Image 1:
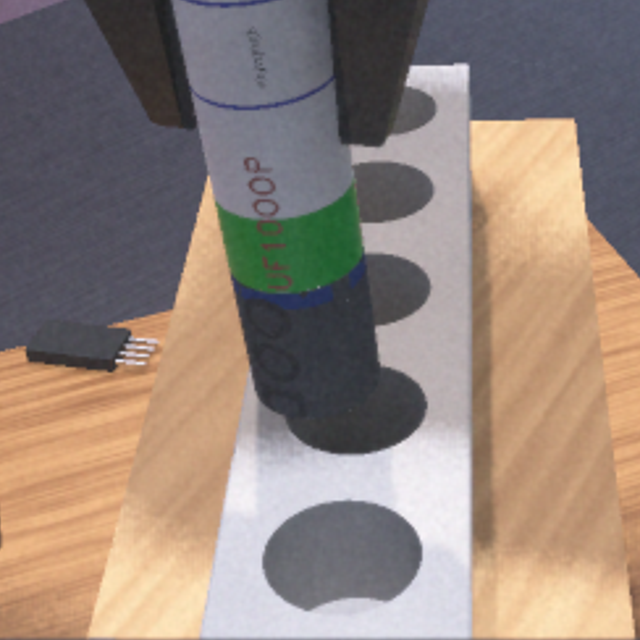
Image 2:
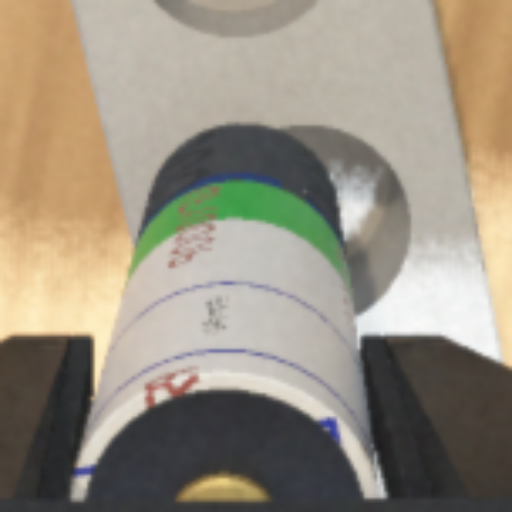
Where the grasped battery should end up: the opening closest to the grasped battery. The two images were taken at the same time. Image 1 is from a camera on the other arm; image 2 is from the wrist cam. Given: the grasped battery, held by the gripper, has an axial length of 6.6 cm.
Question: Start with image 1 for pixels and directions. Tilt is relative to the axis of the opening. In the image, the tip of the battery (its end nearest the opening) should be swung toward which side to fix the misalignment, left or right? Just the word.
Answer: left

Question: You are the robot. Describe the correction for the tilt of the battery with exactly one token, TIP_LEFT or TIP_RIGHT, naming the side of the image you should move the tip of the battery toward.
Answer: TIP_LEFT

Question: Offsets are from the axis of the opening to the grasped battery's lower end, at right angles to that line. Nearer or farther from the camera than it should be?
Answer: farther

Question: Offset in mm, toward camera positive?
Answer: -4.0 mm

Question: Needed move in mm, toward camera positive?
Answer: 4.0 mm

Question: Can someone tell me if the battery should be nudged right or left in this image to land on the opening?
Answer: It should be nudged right.

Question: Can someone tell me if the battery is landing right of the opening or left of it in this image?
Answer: It's landing left of it.
